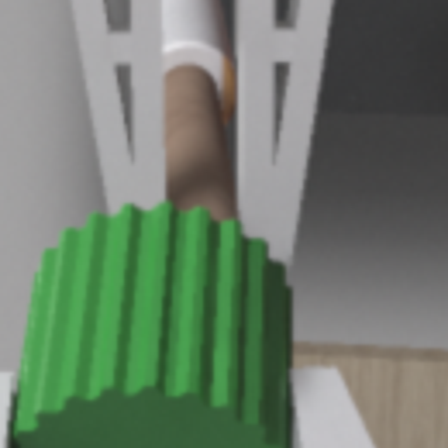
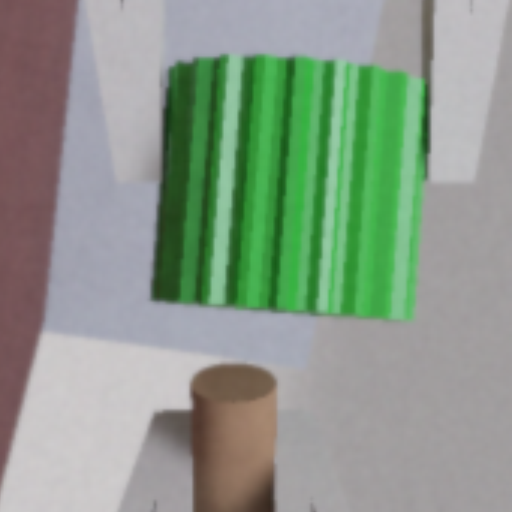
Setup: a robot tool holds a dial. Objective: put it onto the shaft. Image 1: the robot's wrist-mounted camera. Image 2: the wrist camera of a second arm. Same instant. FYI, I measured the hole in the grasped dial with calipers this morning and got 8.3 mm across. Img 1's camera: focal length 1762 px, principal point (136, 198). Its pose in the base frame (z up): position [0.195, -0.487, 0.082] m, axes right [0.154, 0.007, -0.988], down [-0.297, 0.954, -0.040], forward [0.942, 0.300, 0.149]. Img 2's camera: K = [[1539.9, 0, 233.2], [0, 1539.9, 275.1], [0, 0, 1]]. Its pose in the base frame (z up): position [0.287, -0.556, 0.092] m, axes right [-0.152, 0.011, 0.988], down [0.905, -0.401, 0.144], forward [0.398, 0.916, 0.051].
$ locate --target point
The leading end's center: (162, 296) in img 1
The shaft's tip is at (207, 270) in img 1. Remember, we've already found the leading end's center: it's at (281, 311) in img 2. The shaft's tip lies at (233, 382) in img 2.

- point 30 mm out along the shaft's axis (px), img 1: (220, 399)
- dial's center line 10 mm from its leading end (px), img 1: (156, 379)
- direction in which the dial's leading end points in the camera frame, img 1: [0.07, -0.68, 0.73]
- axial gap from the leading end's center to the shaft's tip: 7.3 mm
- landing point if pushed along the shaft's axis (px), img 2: (280, 383)
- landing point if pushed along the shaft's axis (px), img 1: (162, 268)
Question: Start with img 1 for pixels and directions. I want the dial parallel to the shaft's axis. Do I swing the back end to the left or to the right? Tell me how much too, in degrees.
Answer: 6 degrees right
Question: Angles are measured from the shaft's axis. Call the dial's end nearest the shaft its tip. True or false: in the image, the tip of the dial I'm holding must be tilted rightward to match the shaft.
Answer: False
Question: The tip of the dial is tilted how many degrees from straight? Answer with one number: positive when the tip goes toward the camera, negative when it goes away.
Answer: +26°
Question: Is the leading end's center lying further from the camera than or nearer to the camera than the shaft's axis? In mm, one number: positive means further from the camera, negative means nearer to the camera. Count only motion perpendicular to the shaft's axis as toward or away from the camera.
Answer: -0.5
